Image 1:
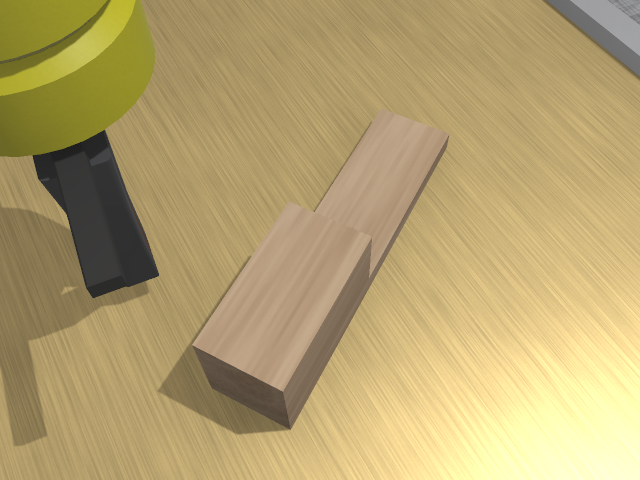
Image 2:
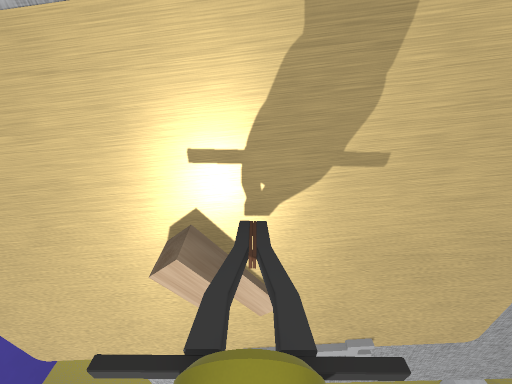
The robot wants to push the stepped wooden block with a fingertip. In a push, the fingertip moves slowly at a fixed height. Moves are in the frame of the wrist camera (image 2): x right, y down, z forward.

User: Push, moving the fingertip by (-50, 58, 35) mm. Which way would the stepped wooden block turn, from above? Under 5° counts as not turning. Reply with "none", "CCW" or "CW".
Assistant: CCW

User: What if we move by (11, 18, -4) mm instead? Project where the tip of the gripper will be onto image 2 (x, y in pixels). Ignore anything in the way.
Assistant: (266, 250)
